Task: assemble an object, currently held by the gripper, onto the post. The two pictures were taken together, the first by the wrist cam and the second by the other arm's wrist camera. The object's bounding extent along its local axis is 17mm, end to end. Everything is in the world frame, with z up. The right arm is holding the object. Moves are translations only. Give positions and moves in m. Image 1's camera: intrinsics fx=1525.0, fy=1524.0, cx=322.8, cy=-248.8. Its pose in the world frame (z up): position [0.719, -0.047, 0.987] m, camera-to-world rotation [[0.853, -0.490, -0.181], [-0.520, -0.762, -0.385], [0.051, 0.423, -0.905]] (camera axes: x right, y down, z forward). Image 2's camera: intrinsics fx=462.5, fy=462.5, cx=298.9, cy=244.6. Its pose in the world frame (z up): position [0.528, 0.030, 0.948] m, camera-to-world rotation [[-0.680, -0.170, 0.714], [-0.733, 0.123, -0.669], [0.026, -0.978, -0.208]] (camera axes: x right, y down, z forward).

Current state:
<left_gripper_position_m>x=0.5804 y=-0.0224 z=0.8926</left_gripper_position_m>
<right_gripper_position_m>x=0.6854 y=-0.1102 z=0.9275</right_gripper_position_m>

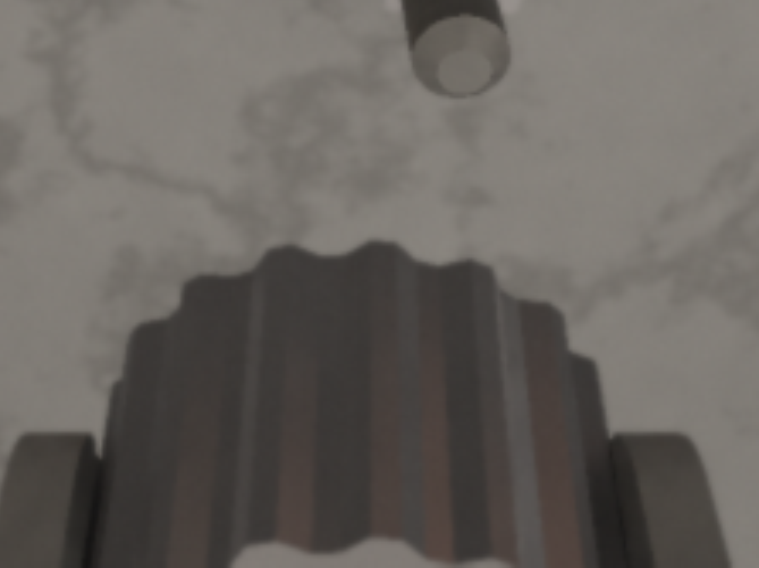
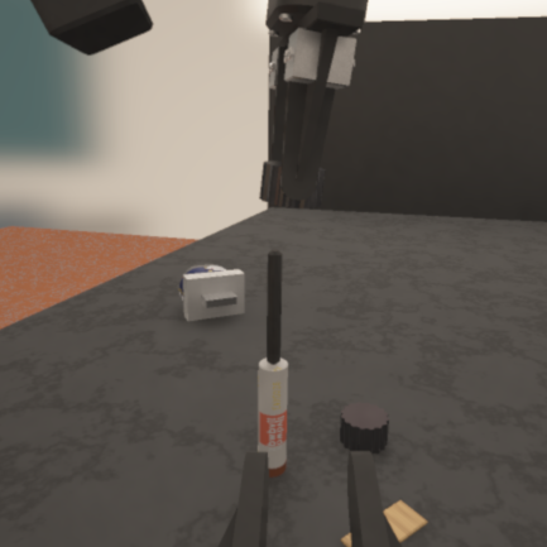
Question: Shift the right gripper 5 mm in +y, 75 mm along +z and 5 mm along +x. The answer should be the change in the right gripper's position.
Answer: x=0.0050 y=0.0050 z=0.0750
